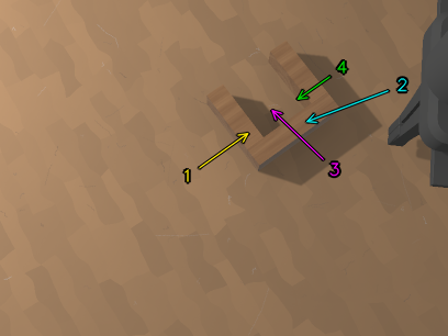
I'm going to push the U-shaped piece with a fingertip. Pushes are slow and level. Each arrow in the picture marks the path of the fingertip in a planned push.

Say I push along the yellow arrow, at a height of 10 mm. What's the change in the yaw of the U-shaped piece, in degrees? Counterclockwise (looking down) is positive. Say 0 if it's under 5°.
0
